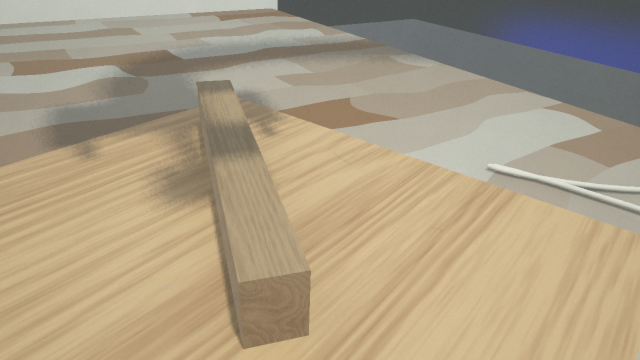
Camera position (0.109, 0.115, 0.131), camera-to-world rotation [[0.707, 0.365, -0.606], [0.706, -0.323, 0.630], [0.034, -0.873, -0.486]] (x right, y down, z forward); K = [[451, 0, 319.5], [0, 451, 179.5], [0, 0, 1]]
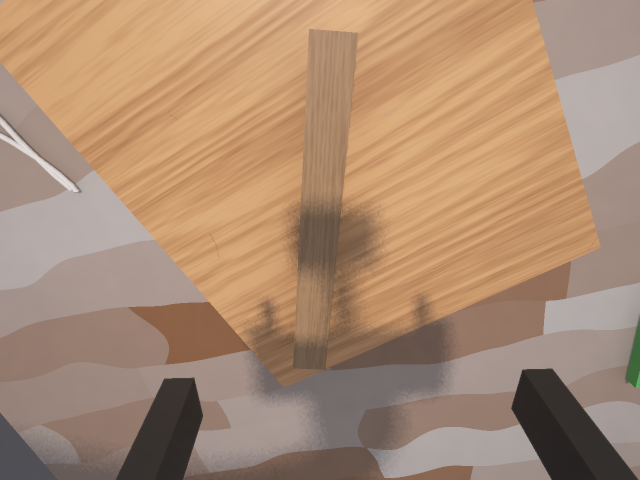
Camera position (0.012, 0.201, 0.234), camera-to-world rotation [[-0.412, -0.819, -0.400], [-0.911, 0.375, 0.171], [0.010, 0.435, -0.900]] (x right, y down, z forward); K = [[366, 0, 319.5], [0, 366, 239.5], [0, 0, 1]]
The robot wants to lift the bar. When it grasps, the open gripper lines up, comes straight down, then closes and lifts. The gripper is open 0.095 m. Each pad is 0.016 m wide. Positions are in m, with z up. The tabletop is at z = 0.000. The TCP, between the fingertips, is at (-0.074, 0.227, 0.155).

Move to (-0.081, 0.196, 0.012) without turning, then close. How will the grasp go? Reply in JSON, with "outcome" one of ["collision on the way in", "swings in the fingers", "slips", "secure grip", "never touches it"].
{"outcome": "collision on the way in"}

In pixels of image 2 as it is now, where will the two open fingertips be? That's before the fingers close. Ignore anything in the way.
(309, 206) and (456, 202)
